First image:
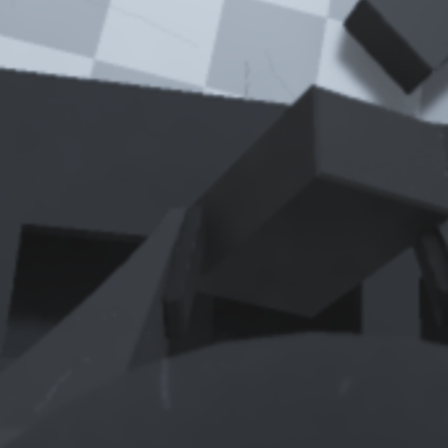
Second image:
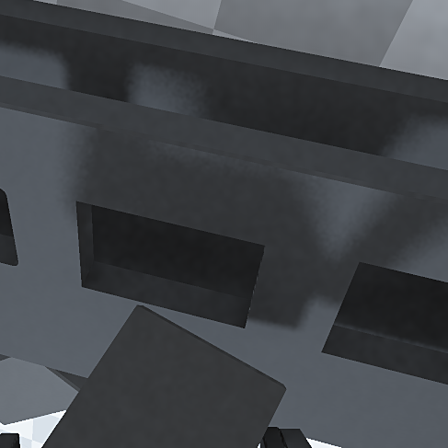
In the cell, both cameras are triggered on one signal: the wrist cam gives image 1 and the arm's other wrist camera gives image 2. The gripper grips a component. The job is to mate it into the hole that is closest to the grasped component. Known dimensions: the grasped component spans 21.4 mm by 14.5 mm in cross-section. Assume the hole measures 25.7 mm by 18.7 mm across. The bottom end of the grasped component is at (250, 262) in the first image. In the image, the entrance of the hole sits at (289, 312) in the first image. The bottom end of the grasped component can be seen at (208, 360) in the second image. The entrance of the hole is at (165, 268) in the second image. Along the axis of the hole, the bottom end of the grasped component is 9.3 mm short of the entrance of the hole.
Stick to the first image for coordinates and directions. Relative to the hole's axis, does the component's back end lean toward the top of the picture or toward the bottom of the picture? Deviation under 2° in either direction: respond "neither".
up

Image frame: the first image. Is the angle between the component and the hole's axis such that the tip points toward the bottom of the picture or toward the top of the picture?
down

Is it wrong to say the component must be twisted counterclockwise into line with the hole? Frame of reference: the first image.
No

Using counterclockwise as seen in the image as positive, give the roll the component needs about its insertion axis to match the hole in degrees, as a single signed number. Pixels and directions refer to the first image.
2

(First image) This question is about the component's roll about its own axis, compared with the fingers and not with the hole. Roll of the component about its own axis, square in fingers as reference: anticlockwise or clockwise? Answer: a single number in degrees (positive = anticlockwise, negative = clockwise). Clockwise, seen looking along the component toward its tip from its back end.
-1

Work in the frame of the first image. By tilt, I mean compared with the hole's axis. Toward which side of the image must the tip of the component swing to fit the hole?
Right

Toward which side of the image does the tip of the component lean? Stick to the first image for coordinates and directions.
Left

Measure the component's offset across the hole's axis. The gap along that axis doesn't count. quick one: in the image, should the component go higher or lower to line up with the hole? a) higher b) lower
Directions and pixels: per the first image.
b
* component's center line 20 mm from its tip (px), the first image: (315, 207)
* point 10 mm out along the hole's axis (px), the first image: (305, 301)
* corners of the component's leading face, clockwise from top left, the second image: (142, 305), (283, 384), (268, 411), (145, 340)
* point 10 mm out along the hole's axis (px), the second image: (144, 325)
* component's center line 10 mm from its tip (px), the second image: (170, 425)
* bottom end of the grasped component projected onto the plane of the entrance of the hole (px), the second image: (222, 306)
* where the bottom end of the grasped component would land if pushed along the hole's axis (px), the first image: (238, 274)

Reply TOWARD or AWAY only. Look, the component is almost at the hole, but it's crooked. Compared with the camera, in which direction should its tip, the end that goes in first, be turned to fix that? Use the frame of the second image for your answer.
AWAY

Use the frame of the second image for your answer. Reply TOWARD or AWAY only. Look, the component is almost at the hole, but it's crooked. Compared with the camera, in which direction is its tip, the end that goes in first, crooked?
TOWARD
